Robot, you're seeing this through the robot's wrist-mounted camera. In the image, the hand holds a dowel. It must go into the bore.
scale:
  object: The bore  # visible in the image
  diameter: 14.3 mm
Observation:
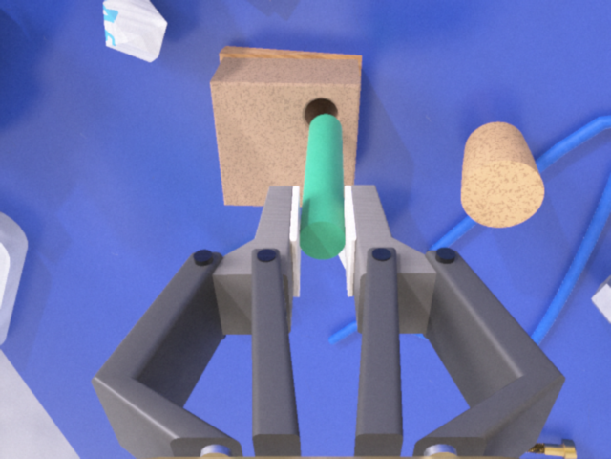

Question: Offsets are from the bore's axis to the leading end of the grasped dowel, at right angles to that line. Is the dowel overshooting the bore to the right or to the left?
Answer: right
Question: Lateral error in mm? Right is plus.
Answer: 2.1 mm
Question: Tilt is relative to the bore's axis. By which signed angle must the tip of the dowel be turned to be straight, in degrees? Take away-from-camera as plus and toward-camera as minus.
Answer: -1.6°
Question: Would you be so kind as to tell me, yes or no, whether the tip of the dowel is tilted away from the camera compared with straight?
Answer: Yes
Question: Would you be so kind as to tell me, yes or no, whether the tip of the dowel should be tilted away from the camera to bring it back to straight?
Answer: No
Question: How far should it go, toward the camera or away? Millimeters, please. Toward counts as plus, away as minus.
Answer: +4.0 mm
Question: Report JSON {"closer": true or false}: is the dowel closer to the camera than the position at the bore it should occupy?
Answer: {"closer": false}
